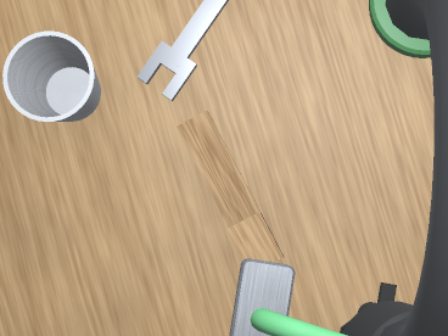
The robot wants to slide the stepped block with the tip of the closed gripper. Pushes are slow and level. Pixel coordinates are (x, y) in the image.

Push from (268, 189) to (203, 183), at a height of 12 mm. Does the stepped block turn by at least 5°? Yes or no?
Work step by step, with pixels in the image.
In the image, it goes mostly left.
The center of mass is at (239, 211).
The push's line passes above the center of mass.
Pushing left, above the center of mass, turns it counterclockwise.
Answer: Yes
